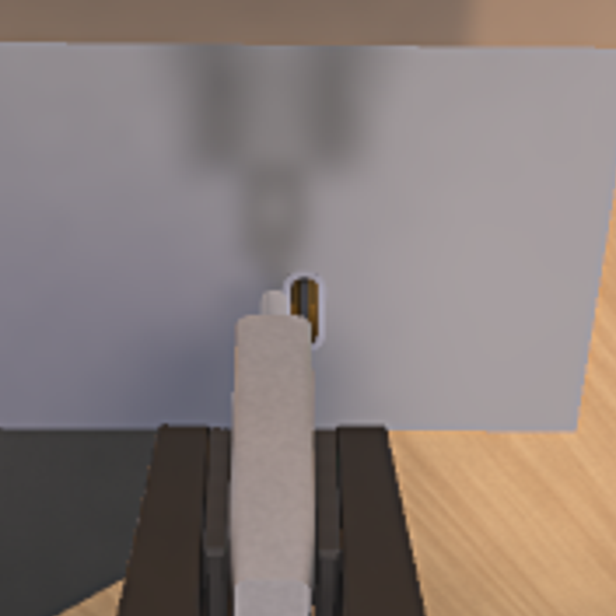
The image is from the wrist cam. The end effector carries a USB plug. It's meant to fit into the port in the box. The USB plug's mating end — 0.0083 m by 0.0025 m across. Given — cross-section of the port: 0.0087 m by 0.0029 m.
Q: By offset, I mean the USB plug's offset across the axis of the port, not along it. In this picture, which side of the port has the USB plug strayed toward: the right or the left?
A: It has strayed toward the left.
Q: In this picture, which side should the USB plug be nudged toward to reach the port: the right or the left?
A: It should be nudged toward the right.
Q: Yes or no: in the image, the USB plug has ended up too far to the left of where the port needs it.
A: Yes
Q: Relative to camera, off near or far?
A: Near
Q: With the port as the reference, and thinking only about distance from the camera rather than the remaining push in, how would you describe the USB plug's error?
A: Closer to the camera than the target
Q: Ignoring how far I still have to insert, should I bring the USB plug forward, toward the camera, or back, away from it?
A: I should bring it back.
